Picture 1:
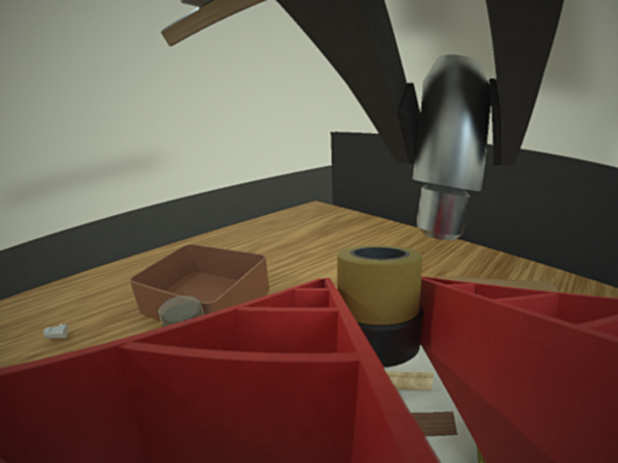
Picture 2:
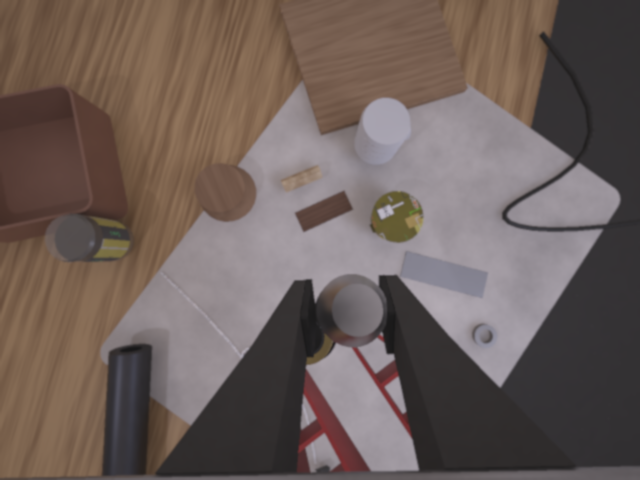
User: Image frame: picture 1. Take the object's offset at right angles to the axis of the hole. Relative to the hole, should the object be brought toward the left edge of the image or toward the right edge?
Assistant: It should be brought toward the left edge.
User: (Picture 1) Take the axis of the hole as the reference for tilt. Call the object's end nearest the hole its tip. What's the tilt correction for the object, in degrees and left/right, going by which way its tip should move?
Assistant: 8° right
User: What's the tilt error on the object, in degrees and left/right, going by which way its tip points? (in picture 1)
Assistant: 8° left
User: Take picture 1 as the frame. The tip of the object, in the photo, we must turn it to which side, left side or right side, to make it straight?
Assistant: right
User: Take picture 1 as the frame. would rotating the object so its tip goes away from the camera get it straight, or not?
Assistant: no
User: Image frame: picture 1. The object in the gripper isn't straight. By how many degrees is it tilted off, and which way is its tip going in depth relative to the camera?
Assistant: 3°, tip away from the camera
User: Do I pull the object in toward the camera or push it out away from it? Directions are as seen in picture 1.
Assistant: Pull it in toward the camera, 6.8 mm.
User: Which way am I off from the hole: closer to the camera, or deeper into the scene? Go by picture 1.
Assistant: Deeper into the scene.
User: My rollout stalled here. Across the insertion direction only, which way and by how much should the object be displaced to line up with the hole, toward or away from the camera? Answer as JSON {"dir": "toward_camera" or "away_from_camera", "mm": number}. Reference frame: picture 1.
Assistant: {"dir": "toward_camera", "mm": 6.8}
